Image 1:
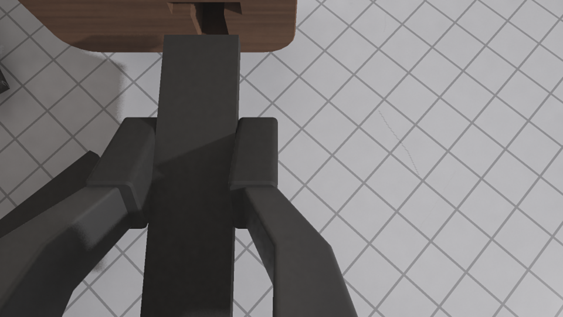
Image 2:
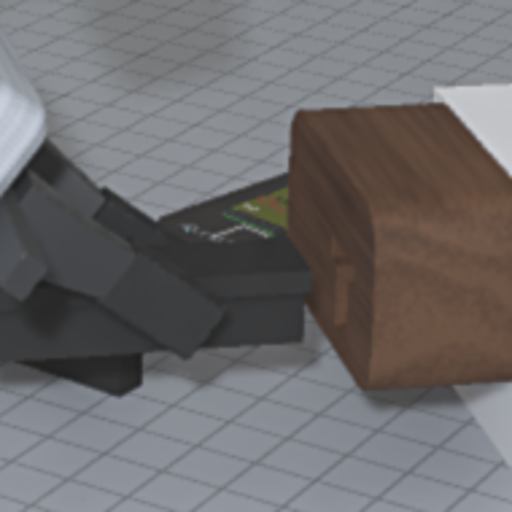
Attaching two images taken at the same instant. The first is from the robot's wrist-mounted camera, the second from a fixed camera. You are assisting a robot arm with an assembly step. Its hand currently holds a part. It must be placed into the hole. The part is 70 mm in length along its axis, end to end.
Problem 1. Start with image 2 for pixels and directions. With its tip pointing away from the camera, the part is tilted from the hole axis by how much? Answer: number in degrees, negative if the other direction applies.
0
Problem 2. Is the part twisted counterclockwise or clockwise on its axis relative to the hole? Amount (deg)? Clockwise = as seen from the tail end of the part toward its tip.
0 degrees
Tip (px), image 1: (208, 53)
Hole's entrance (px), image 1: (210, 24)
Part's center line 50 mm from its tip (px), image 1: (198, 239)
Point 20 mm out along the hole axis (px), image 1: (206, 89)
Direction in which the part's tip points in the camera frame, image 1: [0.00, -0.97, 0.24]
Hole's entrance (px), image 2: (341, 292)
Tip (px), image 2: (299, 294)
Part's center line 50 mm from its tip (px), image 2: (71, 308)
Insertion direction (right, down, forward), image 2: [0.99, -0.04, 0.15]
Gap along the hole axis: 9 mm
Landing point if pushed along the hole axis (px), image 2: (341, 291)
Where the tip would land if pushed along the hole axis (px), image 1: (210, 23)
